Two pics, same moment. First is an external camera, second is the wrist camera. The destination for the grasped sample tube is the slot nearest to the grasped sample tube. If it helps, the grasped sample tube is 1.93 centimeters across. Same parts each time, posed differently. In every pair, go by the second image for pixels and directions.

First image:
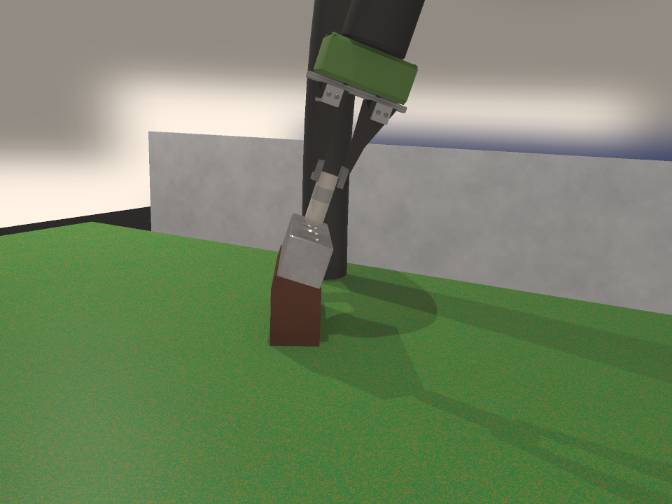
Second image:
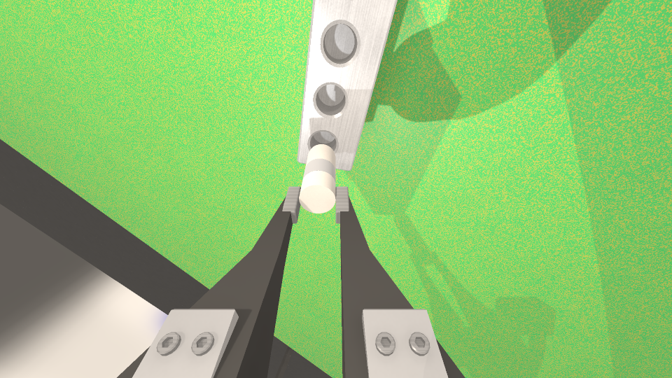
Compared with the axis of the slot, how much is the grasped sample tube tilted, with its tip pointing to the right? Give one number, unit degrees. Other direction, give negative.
0
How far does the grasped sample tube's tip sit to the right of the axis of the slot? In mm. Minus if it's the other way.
0.0
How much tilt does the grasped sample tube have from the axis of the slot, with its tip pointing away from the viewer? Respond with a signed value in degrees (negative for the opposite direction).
0
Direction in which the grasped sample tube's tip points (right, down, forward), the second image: [0.00, -0.59, 0.81]
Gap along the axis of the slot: 11.4 mm

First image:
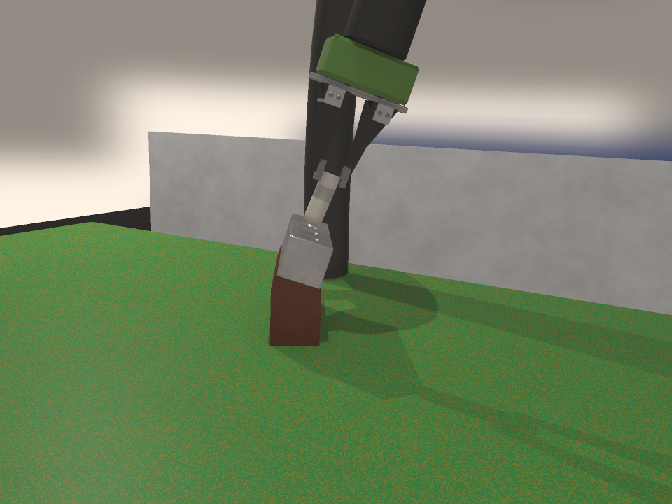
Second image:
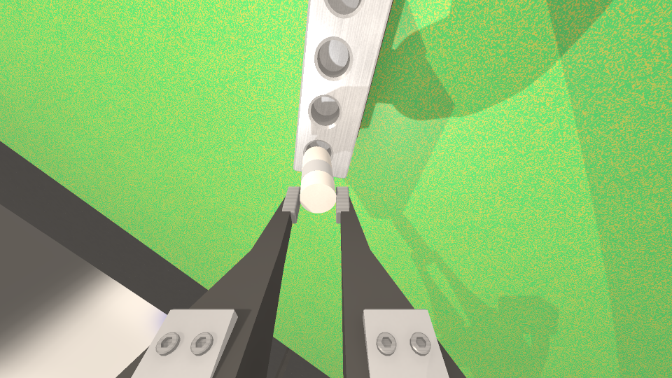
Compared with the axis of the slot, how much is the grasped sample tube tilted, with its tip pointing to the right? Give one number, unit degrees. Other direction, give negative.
-4
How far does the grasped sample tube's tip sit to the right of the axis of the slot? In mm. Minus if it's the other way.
-1.2
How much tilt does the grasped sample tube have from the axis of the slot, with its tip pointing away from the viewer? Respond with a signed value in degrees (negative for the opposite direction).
3
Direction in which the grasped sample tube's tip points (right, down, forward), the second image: [-0.09, -0.55, 0.83]
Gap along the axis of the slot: 12.1 mm

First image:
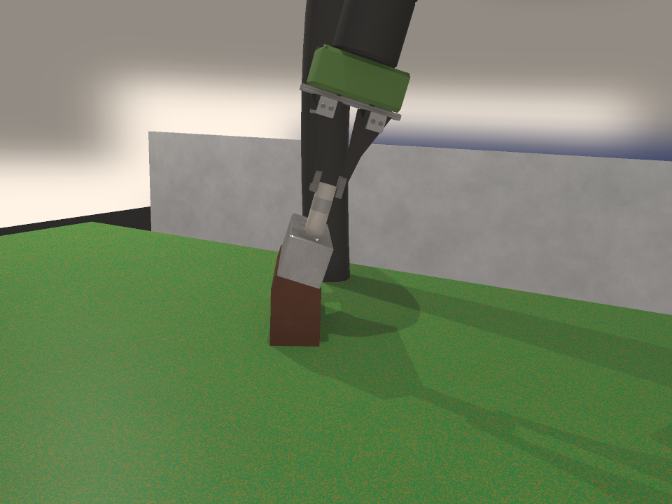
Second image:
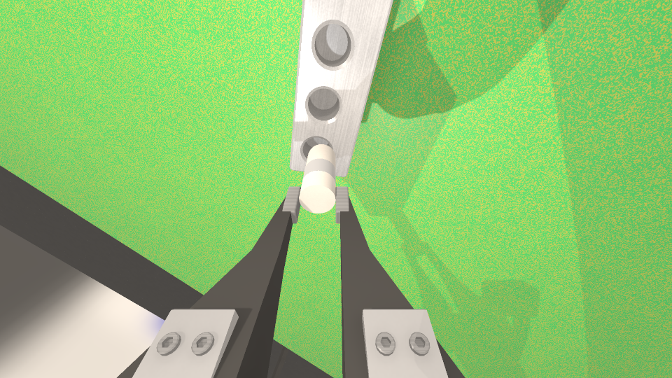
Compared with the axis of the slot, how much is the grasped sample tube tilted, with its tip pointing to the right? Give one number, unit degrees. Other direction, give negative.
3
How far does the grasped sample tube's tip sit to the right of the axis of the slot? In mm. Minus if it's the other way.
4.1
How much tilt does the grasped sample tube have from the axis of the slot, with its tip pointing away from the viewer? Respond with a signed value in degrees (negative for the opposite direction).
1
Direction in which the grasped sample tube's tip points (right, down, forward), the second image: [0.00, -0.59, 0.81]
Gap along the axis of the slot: 0.9 mm
